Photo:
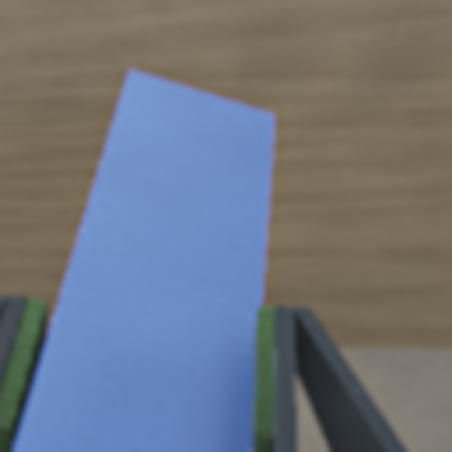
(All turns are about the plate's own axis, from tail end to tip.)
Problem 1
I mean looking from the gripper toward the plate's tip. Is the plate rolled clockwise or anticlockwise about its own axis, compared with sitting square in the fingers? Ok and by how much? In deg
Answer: clockwise, 17°

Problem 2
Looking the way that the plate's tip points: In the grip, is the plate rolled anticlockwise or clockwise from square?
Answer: clockwise
